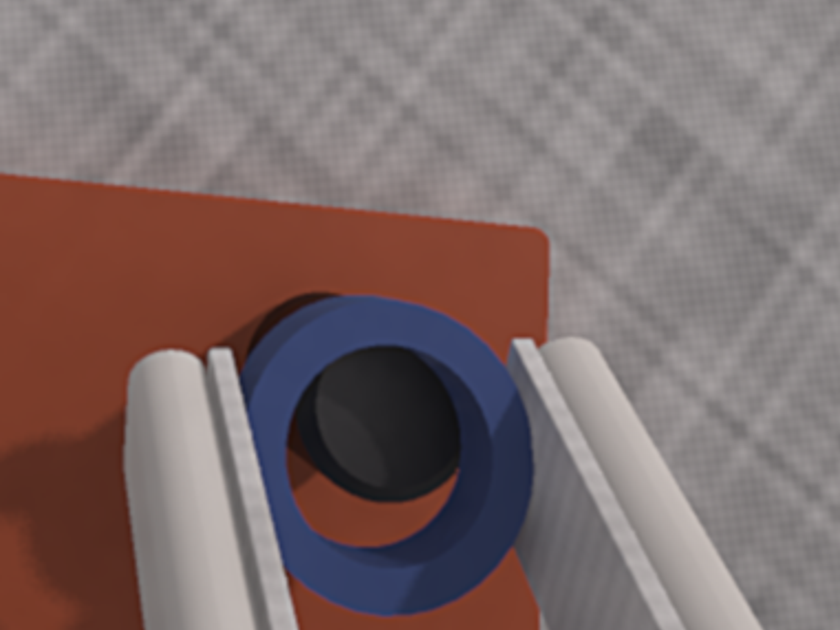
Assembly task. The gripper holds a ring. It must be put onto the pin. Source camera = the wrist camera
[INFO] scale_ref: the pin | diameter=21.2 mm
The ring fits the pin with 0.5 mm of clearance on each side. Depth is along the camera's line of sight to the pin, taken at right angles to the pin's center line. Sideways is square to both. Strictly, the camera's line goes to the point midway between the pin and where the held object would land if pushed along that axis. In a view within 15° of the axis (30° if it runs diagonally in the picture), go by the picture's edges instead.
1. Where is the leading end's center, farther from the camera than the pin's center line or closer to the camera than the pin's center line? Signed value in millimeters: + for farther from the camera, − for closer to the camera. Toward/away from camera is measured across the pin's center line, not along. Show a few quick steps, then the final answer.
Leading end at x=364, y=439, pin at x=392, y=406
Gap along the axis ≈ 0.4 mm
Pushed straight on, it lands at x=363, y=439
Its miss has a component of 13.2 px closer to the camera
Scale that way ≈ 9.07 px/mm
Offset = 13.2 / 9.07 = 1.5 mm
So: -1.5
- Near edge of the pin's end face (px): x=324, y=369
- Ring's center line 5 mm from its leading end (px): x=377, y=448
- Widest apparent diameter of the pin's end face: 162 px
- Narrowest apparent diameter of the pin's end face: 149 px
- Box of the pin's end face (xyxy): [316, 327, 467, 488]
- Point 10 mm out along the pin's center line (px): x=421, y=420
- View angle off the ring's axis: 19°
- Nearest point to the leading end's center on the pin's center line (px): x=393, y=407
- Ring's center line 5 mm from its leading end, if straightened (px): x=377, y=447
